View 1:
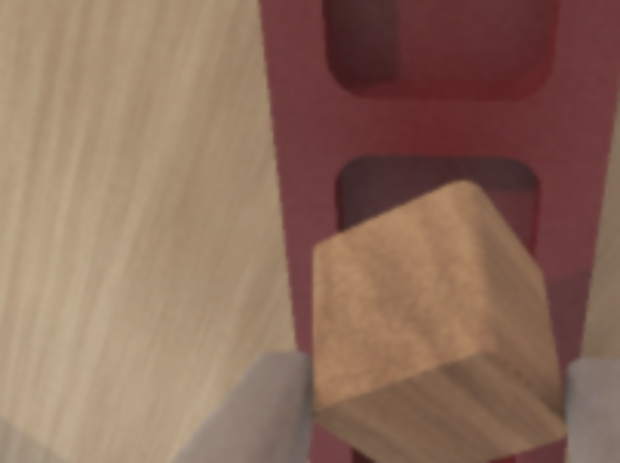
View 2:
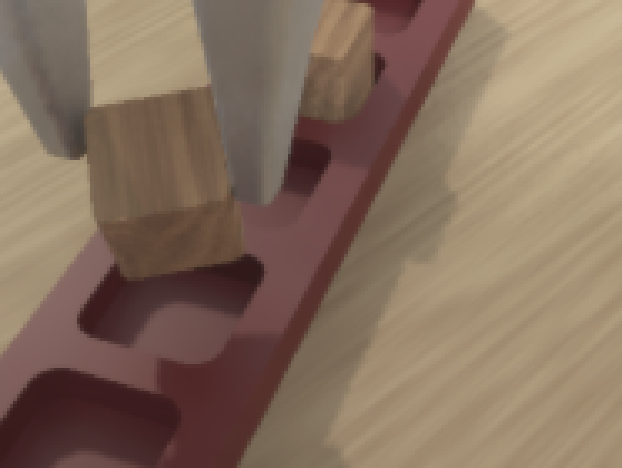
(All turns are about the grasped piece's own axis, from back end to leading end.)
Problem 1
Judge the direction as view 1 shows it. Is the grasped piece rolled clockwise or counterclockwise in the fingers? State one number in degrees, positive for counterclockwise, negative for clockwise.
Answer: 29
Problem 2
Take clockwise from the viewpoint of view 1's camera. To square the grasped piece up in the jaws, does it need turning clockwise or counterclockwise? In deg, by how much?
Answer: 29° clockwise
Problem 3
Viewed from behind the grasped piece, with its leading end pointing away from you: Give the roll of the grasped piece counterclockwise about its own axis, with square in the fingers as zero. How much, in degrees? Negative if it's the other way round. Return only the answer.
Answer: 29
